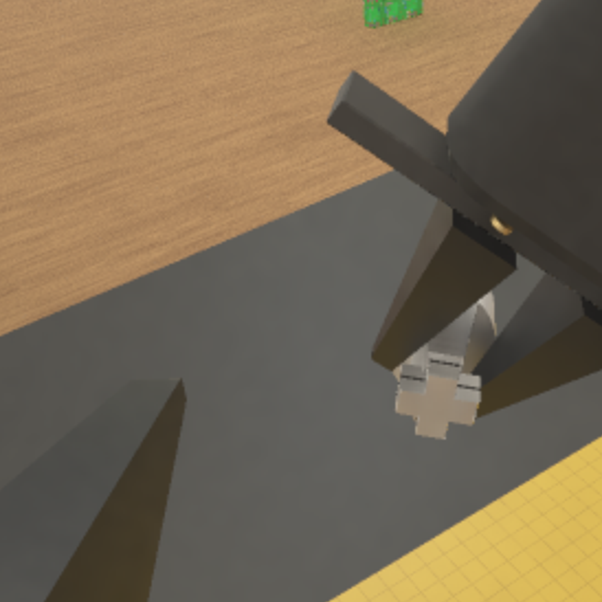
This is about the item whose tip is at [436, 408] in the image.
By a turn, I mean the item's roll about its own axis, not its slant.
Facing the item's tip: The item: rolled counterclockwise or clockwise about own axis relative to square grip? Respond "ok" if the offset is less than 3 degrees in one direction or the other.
counterclockwise
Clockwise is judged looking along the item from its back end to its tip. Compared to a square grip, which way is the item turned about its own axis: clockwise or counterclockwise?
clockwise
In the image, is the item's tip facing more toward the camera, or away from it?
toward
